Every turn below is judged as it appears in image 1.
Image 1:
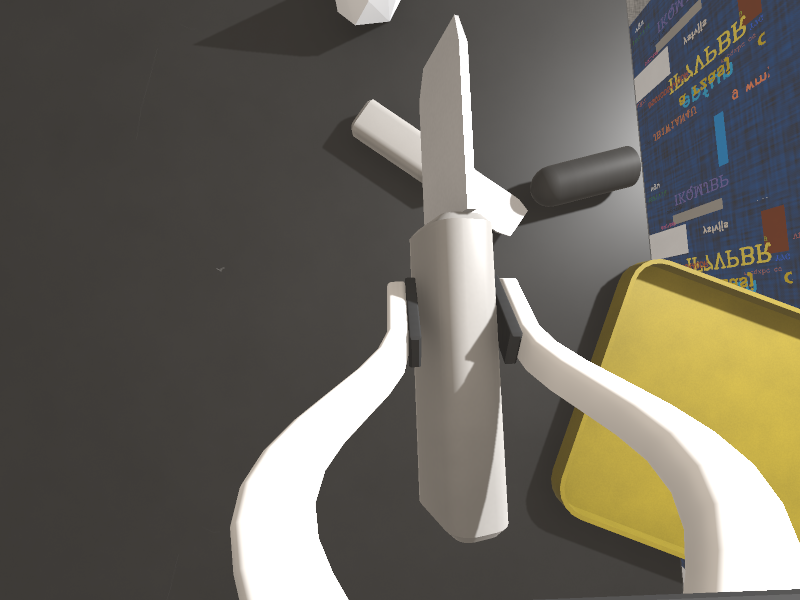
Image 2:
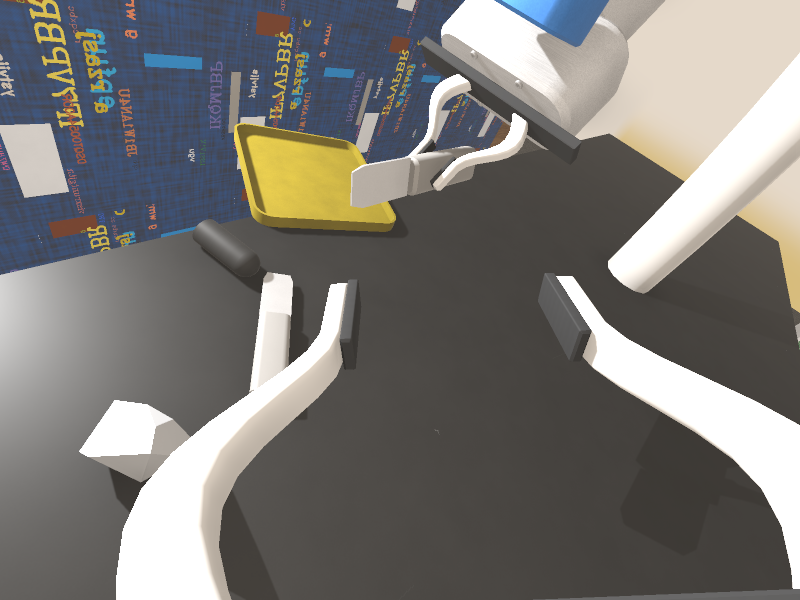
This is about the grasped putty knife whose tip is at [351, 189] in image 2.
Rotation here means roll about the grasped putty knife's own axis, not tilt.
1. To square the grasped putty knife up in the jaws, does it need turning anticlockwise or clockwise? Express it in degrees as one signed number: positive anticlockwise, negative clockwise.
19
